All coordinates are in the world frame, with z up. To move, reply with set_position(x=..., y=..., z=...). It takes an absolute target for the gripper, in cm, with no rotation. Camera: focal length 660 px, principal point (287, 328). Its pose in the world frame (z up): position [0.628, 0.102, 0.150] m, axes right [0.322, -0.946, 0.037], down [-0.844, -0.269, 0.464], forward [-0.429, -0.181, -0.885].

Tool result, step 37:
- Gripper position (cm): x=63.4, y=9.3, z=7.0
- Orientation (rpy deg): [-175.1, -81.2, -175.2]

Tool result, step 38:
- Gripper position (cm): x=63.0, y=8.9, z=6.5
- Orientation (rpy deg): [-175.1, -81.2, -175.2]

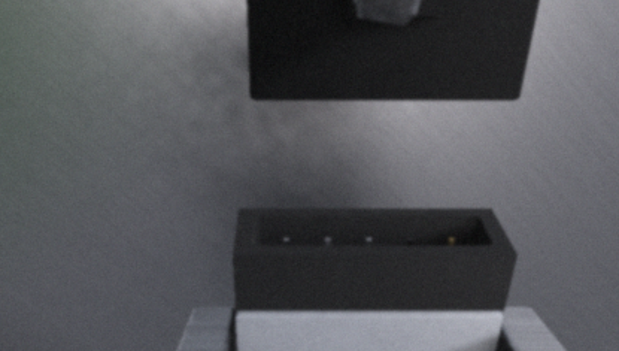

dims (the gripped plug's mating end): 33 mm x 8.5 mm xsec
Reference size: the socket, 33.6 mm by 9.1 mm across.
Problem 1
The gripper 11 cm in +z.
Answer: set_position(x=63.0, y=8.9, z=17.5)
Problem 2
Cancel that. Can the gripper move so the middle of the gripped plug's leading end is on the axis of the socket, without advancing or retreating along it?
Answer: set_position(x=63.0, y=8.9, z=6.5)
